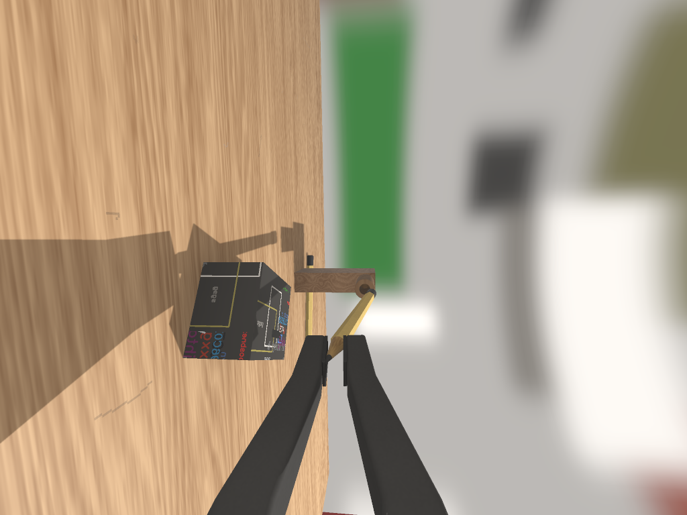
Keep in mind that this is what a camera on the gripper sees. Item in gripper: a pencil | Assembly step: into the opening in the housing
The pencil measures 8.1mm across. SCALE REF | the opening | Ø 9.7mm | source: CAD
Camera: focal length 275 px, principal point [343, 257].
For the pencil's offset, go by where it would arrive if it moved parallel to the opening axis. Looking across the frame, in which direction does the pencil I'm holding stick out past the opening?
To the right.
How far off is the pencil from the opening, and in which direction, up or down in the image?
1.4 mm down
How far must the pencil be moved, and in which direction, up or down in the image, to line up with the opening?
1.4 mm up
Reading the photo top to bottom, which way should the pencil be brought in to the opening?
Toward the top
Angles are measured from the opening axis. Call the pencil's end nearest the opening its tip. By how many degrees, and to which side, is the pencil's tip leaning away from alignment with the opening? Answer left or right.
8 degrees, right
